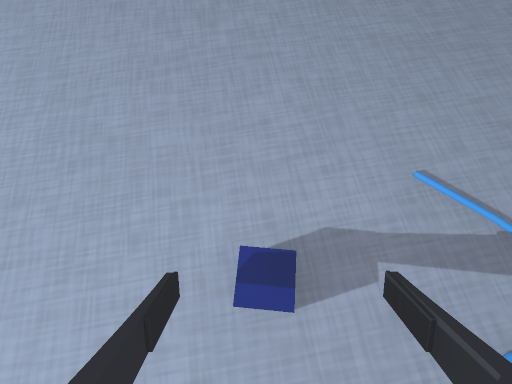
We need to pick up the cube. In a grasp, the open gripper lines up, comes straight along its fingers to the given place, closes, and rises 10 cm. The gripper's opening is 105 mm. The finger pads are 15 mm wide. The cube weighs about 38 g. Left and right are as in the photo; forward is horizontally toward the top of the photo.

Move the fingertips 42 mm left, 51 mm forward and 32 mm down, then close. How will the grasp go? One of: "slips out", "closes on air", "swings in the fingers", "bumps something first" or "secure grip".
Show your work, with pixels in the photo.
Open fingertips: [140, 211] and [289, 209]
Their height above the table: 23 mm
Way in: clear.
Between the pads: nothing. They close 8 mm to the side of it.
Answer: closes on air

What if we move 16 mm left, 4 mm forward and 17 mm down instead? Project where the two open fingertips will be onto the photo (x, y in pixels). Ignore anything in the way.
[161, 278] and [342, 278]

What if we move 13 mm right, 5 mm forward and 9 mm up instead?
[201, 271] and [415, 270]

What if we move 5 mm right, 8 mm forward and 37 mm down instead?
[204, 276] and [365, 275]
